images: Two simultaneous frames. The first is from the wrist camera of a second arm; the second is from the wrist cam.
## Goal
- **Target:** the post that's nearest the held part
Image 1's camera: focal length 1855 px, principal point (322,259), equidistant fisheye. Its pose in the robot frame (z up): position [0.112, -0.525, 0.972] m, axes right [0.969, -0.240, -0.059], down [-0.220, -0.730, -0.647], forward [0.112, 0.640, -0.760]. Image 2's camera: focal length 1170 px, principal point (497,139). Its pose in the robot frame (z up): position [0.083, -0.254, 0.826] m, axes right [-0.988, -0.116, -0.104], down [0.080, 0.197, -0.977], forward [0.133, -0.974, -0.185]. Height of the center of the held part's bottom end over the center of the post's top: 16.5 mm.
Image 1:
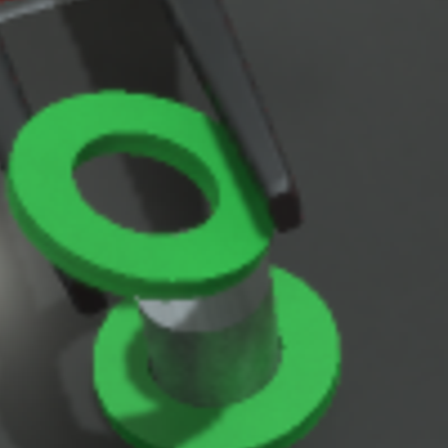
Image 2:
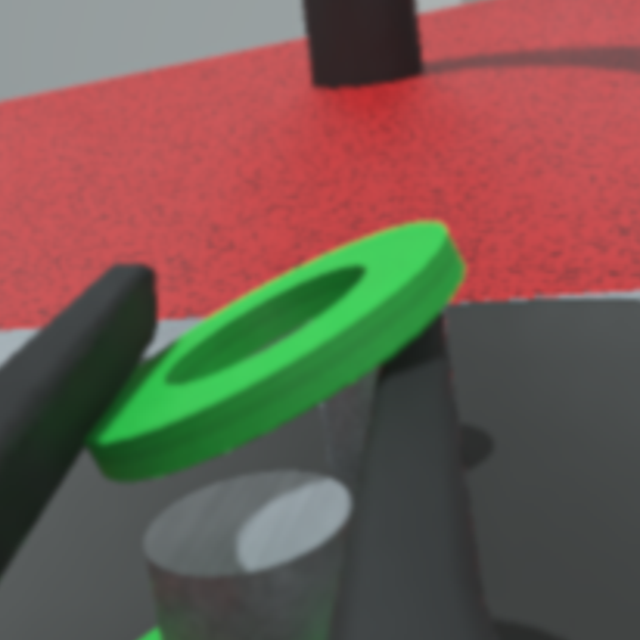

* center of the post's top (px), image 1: (202,278)
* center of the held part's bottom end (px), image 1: (139,203)
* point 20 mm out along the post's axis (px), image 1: (186,183)
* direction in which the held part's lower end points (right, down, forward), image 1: [-0.28, 0.70, 0.66]
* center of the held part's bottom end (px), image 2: (287,360)
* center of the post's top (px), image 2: (248,519)
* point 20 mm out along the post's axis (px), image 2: (218,322)
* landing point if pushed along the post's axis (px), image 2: (311,524)
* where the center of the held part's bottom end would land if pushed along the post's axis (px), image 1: (155,281)

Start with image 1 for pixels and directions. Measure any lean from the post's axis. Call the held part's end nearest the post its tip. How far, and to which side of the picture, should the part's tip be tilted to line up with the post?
21° to the right

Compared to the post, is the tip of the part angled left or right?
Left.

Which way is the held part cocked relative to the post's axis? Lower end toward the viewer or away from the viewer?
toward
